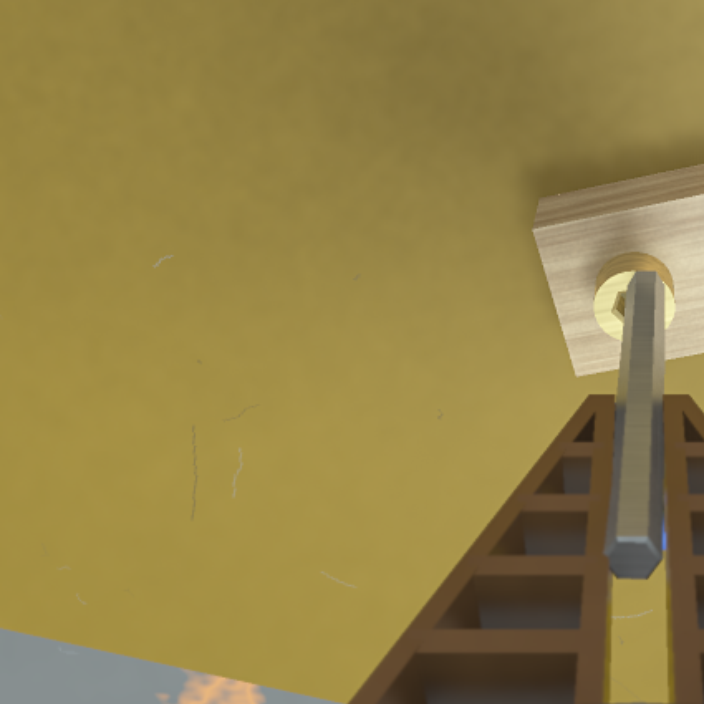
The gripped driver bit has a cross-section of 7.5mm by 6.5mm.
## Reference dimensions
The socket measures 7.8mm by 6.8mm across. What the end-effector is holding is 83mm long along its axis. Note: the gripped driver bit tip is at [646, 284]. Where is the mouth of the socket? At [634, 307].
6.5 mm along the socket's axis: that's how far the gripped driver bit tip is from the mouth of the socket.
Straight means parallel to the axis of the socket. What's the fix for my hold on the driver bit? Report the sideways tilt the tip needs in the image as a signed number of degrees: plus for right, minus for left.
-2°
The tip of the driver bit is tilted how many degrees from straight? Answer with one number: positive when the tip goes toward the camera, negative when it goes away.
-3°
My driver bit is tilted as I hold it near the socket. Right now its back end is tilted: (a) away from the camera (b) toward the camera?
b
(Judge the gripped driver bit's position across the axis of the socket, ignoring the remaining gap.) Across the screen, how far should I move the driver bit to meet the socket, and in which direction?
2.4 mm to the left
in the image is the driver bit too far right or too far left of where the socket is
too far right
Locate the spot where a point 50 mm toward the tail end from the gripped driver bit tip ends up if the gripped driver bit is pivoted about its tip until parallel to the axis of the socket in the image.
[648, 435]
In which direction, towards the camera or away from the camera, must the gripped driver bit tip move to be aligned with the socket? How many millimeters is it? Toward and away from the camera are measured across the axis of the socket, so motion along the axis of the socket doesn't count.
Away, 8.5 mm
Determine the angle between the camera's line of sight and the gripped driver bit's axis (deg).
24°
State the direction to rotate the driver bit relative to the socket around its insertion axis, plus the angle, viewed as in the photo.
counterclockwise, 12°
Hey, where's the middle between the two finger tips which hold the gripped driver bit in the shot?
[639, 407]
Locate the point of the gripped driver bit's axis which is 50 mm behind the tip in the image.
[639, 418]
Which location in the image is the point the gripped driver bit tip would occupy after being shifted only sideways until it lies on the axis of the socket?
[634, 323]
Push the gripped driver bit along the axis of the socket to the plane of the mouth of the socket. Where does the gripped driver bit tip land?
[646, 270]
